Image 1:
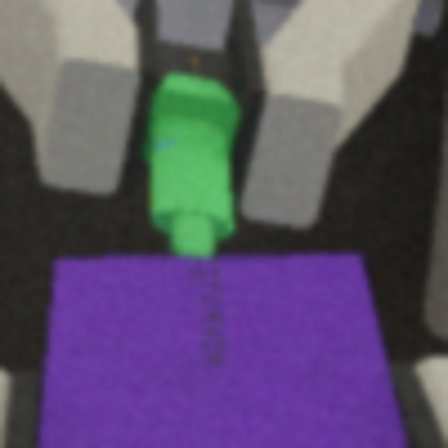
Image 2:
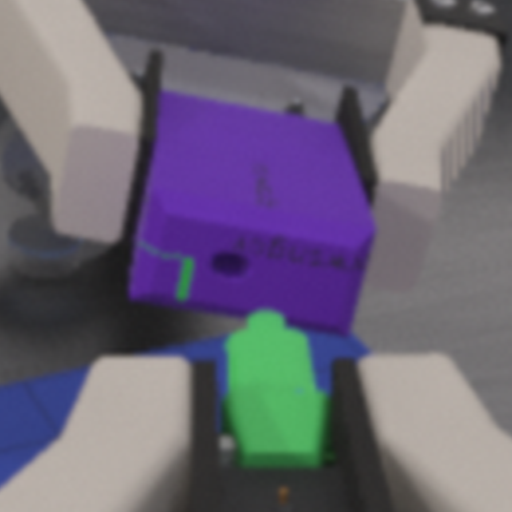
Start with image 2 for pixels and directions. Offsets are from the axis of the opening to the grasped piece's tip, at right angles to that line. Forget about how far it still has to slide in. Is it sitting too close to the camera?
No
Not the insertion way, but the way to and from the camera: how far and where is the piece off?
2.0 mm too far from the camera
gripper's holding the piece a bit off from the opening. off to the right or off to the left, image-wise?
to the right
